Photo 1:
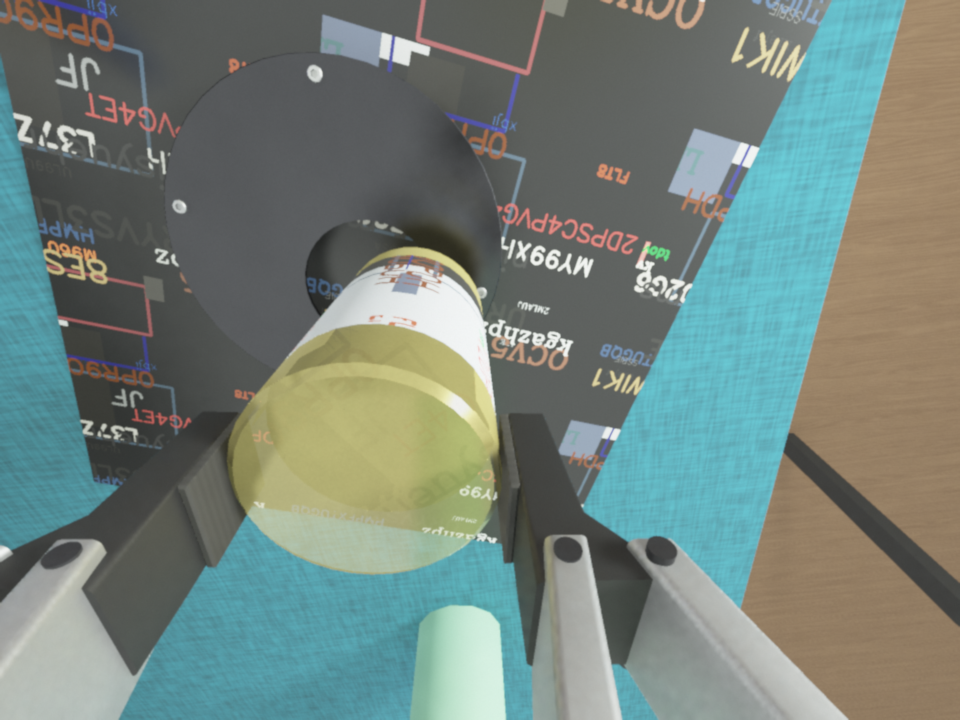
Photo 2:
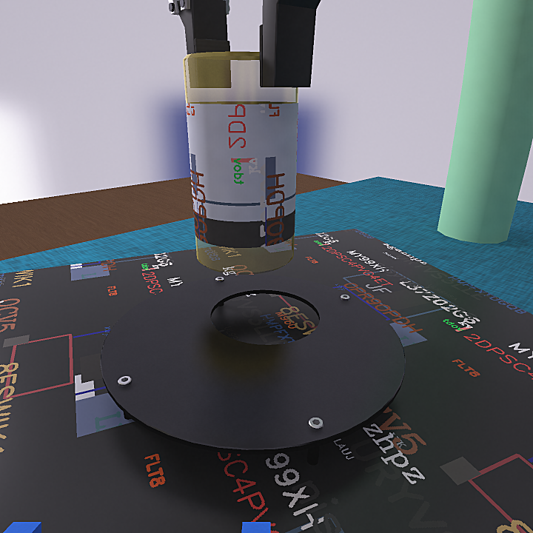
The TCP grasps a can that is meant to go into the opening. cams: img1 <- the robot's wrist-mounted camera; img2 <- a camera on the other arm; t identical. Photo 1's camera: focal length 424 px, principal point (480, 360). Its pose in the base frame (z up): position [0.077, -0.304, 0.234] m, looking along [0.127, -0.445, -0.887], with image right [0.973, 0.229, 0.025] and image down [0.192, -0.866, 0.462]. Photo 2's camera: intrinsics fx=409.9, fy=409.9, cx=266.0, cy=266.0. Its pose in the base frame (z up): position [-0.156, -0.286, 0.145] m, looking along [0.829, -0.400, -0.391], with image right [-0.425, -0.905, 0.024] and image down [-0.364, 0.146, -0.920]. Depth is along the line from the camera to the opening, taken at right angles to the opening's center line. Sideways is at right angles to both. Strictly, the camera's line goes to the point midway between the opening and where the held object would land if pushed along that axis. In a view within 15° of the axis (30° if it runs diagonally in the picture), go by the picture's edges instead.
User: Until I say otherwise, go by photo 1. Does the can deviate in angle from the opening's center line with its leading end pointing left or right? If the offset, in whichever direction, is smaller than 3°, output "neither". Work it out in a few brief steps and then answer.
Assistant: Leading end at (415, 313)
50 mm back along its center line: (402, 361)
If it were straight, that would be at (400, 363)
The difference has a component of 0.4 px right
At about 2.81 px/mm, that's 0.4 / 2.81 = 0.1 mm
Its back end leans asin(0.1 / 50) = 0° that way
Final answer: neither
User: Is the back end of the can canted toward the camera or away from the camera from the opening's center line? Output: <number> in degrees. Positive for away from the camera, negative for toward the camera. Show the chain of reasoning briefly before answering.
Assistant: If it were straight, the can would be seen about 22° from end-on
It's seen about 21° from end-on
Its back end leans 22 - 21 = 1° toward the camera, so its leading end points away from the camera
Final answer: -1
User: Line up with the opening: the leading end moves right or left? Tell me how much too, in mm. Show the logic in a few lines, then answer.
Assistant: Leading end at (415, 313), opening at (371, 286)
Gap along the axis ≈ 28.9 mm
Pushed straight in, it lands at (421, 293)
Its miss has a component of 48.6 px right
Scale that way ≈ 1.97 px/mm
Offset = 48.6 / 1.97 = 24.7 mm
Final answer: left, 24.7 mm
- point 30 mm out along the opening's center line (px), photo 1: (357, 307)
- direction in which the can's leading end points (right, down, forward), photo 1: [-0.04, -0.44, 0.90]
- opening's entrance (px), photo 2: (265, 314)
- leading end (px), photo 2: (245, 256)
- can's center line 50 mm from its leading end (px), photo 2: (243, 177)
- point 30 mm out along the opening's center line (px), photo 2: (266, 269)
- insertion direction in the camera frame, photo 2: [-0.02, 0.92, 0.39]
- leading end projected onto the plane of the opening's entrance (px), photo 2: (245, 296)
